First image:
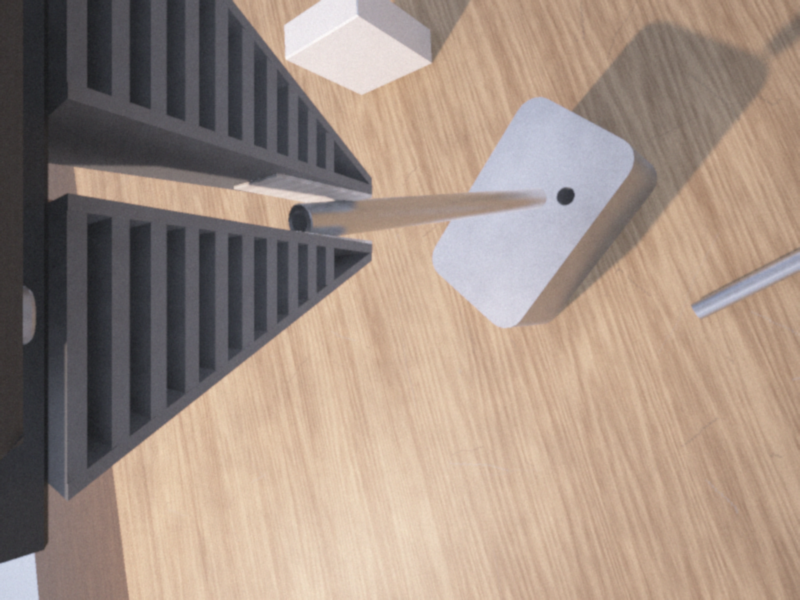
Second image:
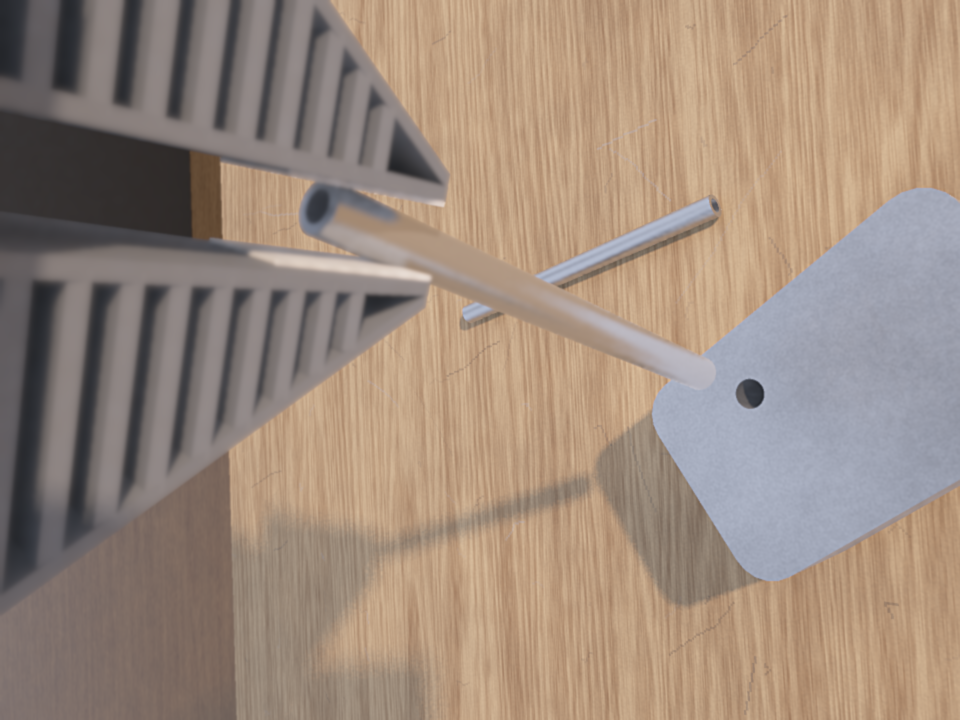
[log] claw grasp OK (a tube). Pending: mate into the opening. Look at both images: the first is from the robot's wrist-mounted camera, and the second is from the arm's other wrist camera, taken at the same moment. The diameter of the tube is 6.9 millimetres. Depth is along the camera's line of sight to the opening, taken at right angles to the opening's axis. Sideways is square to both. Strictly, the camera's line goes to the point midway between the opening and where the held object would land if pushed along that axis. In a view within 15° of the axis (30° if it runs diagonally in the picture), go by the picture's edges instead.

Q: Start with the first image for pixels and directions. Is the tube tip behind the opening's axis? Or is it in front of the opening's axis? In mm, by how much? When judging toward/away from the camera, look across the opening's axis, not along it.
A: In front, 2.5 mm
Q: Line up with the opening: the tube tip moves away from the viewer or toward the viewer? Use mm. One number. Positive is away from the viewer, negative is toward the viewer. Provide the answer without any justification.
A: 2.5
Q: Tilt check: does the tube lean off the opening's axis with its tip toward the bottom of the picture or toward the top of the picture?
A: Up
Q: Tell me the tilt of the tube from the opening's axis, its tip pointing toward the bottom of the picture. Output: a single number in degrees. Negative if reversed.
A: -10
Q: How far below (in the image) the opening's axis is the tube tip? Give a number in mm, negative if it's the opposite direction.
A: 4.4
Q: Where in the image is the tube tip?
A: x=536, y=198
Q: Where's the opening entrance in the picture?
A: x=565, y=196
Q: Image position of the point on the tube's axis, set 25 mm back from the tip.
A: x=502, y=201
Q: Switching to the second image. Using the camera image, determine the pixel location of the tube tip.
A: x=700, y=373
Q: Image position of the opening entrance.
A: x=749, y=393
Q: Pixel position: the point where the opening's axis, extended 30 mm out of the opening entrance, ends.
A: x=686, y=397
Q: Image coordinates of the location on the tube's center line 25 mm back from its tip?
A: x=644, y=349
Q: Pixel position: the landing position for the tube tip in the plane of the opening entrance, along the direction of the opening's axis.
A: x=754, y=373
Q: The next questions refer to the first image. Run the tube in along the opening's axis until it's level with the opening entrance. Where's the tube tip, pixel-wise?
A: x=565, y=209
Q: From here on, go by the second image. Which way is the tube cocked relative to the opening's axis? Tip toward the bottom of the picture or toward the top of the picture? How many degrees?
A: Down, 11 deg
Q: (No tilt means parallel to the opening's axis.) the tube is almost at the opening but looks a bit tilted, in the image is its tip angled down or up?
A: its tip is angled down.
